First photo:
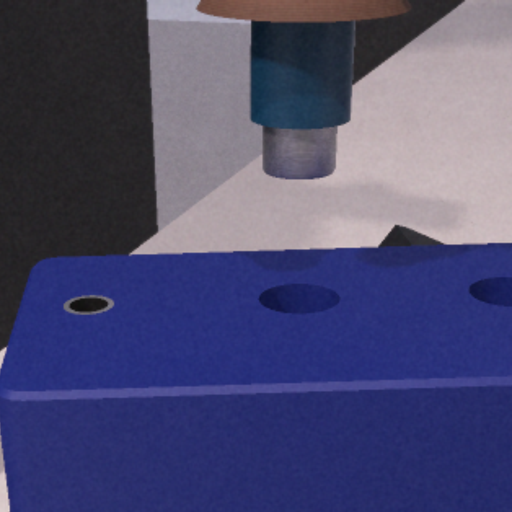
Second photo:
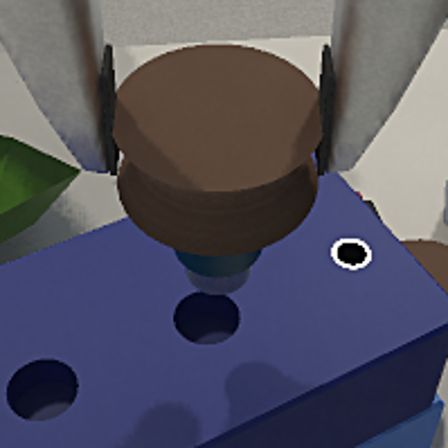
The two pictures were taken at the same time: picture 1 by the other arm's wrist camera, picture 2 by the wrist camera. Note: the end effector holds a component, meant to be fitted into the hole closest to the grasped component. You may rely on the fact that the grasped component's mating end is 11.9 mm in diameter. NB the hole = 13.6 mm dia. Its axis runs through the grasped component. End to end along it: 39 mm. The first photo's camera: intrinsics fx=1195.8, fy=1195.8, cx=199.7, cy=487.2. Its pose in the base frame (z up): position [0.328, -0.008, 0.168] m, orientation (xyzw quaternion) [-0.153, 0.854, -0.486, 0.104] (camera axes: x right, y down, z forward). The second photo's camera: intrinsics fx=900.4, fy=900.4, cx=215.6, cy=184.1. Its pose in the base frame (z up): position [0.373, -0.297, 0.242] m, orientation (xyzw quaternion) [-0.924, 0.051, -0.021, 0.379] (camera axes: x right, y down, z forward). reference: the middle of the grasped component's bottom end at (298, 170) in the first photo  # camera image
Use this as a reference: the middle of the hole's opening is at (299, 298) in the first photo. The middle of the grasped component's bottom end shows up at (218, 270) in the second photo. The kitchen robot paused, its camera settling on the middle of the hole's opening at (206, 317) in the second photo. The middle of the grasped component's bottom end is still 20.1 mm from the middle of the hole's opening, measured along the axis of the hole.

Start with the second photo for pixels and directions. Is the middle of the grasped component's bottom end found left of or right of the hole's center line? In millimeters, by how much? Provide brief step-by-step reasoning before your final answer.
Lower end at (218, 270), hole at (206, 317)
Gap along the axis ≈ 20.1 mm
Pushed straight in, it lands at (217, 334)
Its miss has a component of 10.9 px right
Scale that way ≈ 4.98 px/mm
Offset = 10.9 / 4.98 = 2.2 mm
Answer: 2.2 mm right
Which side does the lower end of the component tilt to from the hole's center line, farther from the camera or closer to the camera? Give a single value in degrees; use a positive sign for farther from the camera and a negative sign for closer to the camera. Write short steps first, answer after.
If it were straight, the component would be seen about 39° from end-on
It's seen about 37° from end-on
Its upper end leans 39 - 37 = 2° closer to the camera, so its lower end points farther from the camera
Answer: 2
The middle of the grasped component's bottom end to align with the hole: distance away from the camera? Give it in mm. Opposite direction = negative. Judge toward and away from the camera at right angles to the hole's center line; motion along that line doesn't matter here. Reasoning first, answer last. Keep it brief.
The second photo: lower end at (218, 270), hole at (206, 317)
The first photo: lower end at (298, 170), hole at (299, 298)
Let g be the gap along the axis, d the offset away from the second photo's camera, and s the offset to the right in the second photo
s ≈ 2.2 mm
In the second photo it looks 8.5 mm out along the axis: 0.59 g + 0.81 d - 0.01 s = 8.5
In the first photo it looks 20.4 mm out along the axis: 0.93 g - 0.34 d + 0.14 s = 20.4
Solving: g = 20.1 mm, d = -4.1 mm
Answer: 4.1
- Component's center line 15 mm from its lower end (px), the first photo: (301, 74)
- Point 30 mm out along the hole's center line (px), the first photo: (301, 115)
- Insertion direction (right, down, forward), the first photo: [0.03, 0.86, 0.51]
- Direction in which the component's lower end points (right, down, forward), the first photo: [0.01, 0.88, 0.48]
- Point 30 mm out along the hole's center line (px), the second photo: (205, 216)
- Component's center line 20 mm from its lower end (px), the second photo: (217, 197)
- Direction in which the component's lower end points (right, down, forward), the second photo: [0.00, 0.68, 0.73]
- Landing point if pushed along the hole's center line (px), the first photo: (297, 288)
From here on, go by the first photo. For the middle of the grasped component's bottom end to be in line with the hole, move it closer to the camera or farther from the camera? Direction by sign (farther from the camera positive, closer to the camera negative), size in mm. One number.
-4.7
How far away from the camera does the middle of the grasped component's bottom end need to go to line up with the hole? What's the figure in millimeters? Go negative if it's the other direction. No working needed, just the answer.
-4.7
